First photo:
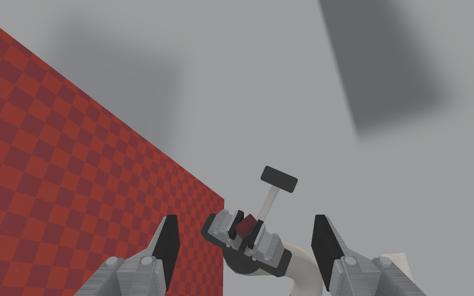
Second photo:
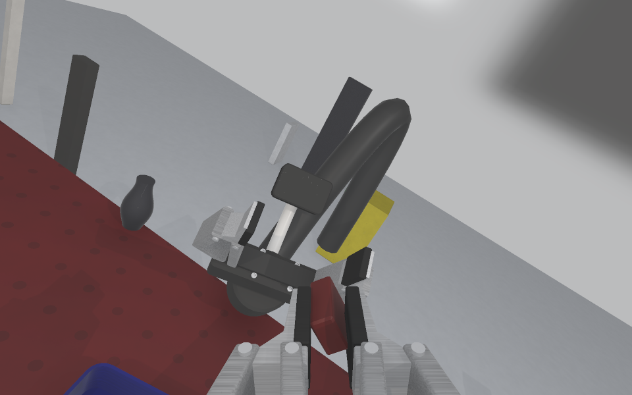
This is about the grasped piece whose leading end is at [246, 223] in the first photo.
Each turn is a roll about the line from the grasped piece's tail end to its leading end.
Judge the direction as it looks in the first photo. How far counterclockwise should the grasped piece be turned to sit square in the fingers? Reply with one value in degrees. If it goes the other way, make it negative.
24

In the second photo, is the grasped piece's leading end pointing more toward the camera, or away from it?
away

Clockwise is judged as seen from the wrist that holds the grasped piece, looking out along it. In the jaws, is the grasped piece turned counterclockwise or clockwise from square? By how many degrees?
24 deg counterclockwise

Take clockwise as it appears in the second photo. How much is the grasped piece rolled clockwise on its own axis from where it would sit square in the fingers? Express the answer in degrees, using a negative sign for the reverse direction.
-24
